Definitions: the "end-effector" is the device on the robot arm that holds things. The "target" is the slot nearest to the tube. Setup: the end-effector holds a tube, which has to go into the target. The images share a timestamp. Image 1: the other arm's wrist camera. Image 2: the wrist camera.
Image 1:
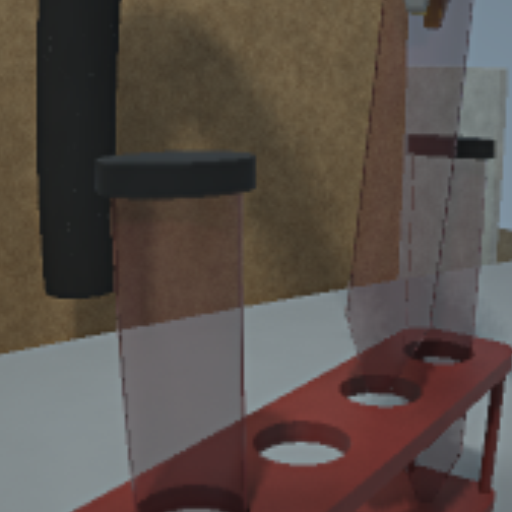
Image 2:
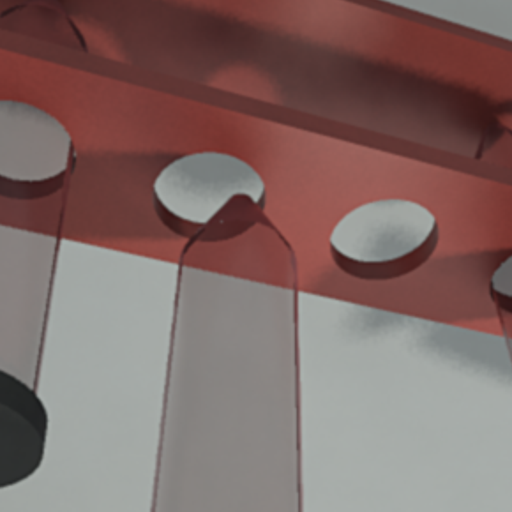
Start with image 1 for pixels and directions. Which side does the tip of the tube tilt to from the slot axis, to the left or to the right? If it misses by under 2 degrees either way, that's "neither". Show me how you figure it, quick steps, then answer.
Tip at [378, 391]
50 mm back along its center line: [402, 215]
If it were straight, that would be at [386, 215]
The difference has a component of 15.9 px to the right
At about 3.79 px/mm, that's 15.9 / 3.79 = 4.2 mm
Its back end leans asin(4.2 / 50) = 5° that way, so its tip points to the left
Final answer: Left

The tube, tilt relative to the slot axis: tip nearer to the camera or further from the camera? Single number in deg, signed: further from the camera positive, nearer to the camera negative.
-2

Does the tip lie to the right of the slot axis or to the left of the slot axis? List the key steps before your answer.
Tip at [378, 391], slot at [380, 389]
Gap along the axis ≈ 2.1 mm
Pushed straight in, it lands at [377, 398]
Its miss has a component of 2.6 px to the left
Scale that way ≈ 3.47 px/mm
Offset = 2.6 / 3.47 = 0.7 mm
Final answer: Left

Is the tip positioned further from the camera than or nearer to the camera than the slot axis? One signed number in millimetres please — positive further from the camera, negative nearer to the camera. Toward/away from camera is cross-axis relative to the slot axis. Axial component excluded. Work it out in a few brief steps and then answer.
Image 1: tip at [378, 391], slot at [380, 389]
Image 2: tip at [240, 204], slot at [209, 199]
Let g be the gap along the axis, d the offset away from image 1's camera, and s the offset to the right in image 1
s ≈ -0.7 mm
In image 1 it looks -0.6 mm out along the axis: 0.93 g + 0.38 d = -0.6
In image 2 it looks 6.7 mm across the axis (right is positive): -0.98 d - 0.17 s = 6.7
Solving: g = 2.1 mm, d = -6.7 mm
Final answer: -6.7
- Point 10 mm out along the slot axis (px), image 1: [382, 357]
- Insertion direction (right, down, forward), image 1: [-0.02, 0.94, 0.35]
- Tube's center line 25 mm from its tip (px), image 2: [237, 281]
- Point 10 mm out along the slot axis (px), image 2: [209, 231]
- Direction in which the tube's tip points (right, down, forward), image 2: [0.05, -0.74, 0.67]
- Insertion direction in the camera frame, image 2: [0.00, -0.79, 0.61]
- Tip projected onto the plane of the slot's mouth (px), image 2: [240, 198]
